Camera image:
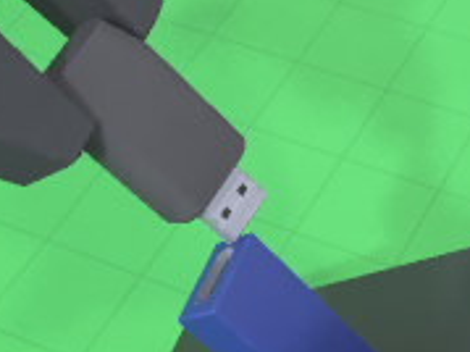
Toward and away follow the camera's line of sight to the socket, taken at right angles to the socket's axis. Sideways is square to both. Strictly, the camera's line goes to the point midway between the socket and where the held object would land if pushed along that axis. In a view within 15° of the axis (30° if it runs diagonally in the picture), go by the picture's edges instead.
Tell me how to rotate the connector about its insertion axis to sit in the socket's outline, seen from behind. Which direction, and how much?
Counterclockwise, 19 degrees
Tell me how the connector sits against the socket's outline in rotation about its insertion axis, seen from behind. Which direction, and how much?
Clockwise, 19 degrees
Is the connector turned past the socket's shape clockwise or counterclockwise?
clockwise
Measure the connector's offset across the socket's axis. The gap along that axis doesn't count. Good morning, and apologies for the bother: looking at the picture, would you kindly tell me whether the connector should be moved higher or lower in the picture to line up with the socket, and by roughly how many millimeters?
Lower, by 7.8 mm
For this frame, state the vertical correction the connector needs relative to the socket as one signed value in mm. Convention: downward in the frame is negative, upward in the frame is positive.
-7.8 mm
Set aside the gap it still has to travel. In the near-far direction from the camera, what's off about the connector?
It's too far from the camera.
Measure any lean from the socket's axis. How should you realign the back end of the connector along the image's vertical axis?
Tilt it up
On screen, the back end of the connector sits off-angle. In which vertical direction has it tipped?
Down
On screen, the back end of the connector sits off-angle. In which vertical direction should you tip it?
Up
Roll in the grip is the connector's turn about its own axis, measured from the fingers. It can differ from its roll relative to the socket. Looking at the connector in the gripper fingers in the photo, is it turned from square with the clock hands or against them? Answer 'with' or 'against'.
with
